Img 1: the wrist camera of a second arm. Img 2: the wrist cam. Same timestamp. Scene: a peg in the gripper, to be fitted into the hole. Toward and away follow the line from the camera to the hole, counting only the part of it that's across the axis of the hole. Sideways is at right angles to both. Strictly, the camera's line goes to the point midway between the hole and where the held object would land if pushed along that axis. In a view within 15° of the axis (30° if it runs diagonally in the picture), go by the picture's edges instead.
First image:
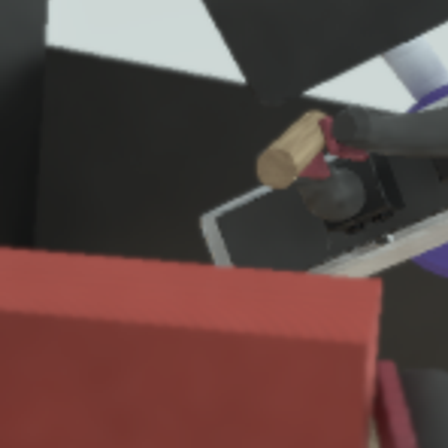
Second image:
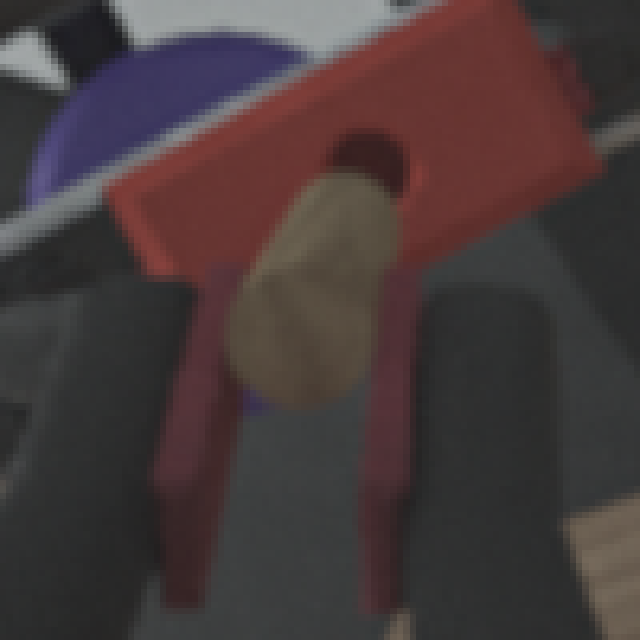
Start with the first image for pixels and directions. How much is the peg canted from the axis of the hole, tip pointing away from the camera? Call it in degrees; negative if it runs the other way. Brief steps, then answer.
Tip at x=276, y=168
20 mm back along its center line: x=303, y=141
If it were straight, that would be at x=296, y=134
The difference has a component of 1.8 px away from the camera
At about 5.55 px/mm, that's 1.8 / 5.55 = 0.3 mm
Its rear end leans asin(0.3 / 20) = 1° that way, so its tip points toward the camera
Answer: -1
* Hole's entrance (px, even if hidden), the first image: x=177, y=342
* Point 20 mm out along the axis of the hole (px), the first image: x=219, y=269
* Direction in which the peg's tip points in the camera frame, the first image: [-0.27, 0.44, -0.86]
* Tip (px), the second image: x=345, y=229
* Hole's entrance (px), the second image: x=368, y=173
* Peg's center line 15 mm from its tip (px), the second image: x=325, y=276
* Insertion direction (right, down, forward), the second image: [-0.03, -0.12, 0.99]
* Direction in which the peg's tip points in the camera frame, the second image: [0.01, -0.20, 0.98]
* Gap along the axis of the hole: 61.1 mm
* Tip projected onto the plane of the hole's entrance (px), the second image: x=368, y=173
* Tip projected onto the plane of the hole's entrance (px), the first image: x=177, y=342
